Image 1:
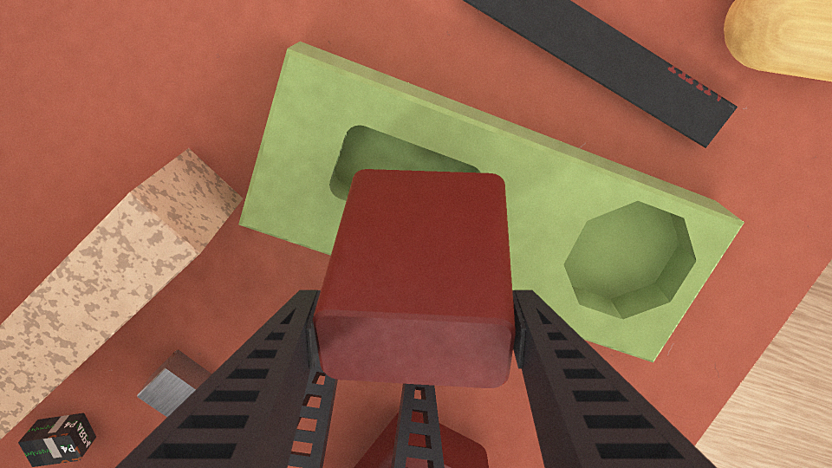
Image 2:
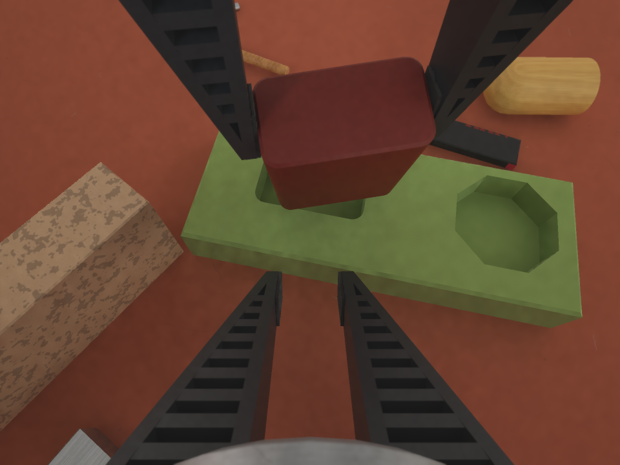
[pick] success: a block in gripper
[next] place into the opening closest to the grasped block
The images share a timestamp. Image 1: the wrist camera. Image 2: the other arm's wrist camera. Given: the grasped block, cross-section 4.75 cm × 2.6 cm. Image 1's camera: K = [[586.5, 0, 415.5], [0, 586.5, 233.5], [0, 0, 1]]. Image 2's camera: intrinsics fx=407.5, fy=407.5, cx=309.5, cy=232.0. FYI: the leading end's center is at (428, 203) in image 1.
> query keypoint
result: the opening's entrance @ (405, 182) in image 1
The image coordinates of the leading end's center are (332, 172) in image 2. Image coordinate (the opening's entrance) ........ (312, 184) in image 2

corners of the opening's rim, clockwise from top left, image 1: (350, 120), (487, 171), (456, 239), (325, 193)
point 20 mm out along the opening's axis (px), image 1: (404, 203)
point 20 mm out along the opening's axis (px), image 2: (314, 158)
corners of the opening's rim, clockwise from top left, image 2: (267, 149), (370, 169), (361, 221), (252, 199)
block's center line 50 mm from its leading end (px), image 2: (340, 125)
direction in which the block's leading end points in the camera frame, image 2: [0.01, 0.13, 0.99]
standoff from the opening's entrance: 12.3 mm
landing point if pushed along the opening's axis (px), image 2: (330, 187)
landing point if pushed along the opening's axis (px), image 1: (427, 190)
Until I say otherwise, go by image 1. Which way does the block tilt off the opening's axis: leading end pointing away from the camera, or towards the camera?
towards
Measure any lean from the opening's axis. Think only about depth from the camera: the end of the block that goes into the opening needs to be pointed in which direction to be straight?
Away from the camera
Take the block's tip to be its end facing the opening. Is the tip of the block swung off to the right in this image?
Yes.
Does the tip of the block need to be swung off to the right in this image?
No.
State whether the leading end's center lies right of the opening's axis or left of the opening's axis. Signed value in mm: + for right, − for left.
7.5
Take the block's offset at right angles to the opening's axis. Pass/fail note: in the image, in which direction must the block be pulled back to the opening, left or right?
Left
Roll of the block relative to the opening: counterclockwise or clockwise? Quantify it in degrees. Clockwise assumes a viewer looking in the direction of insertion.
counterclockwise, 21°
